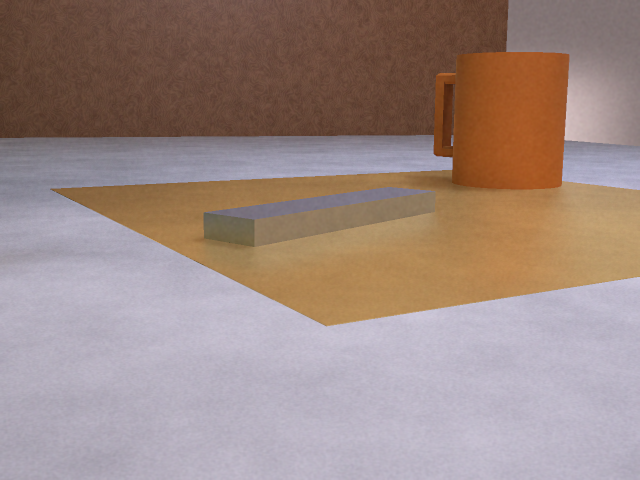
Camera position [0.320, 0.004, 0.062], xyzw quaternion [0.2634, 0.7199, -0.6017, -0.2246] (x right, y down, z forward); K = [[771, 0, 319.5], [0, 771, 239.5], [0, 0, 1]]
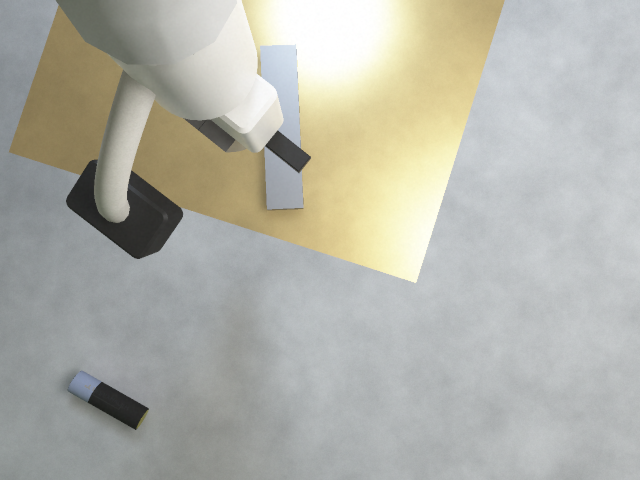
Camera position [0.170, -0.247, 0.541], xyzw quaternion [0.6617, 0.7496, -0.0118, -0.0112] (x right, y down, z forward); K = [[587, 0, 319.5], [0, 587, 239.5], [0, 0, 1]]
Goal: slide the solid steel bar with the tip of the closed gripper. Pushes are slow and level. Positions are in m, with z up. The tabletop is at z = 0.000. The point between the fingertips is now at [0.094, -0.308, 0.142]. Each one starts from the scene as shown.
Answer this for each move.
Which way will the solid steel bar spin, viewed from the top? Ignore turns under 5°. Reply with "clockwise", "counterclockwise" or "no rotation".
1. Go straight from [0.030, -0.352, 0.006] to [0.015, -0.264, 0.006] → clockwise
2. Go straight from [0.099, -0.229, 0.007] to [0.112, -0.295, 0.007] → clockwise
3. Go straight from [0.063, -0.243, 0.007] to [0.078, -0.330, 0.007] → clockwise
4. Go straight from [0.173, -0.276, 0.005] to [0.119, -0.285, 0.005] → no rotation
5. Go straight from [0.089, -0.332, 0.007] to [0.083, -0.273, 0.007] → counterclockwise
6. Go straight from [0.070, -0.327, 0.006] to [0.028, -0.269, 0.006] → clockwise
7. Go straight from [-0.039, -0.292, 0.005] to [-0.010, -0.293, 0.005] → no rotation
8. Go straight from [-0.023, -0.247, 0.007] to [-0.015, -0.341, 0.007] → counterclockwise
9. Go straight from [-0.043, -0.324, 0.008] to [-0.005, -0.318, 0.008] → no rotation
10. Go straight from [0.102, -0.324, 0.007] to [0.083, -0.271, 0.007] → counterclockwise
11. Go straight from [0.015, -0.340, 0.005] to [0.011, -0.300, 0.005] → clockwise
